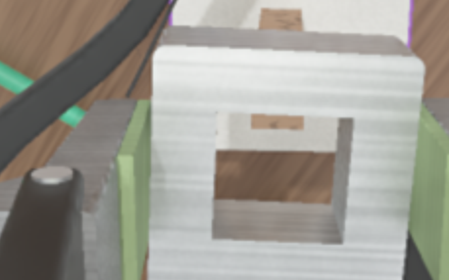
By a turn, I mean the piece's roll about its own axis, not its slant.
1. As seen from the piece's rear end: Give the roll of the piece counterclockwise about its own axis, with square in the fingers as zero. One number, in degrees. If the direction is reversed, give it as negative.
-3
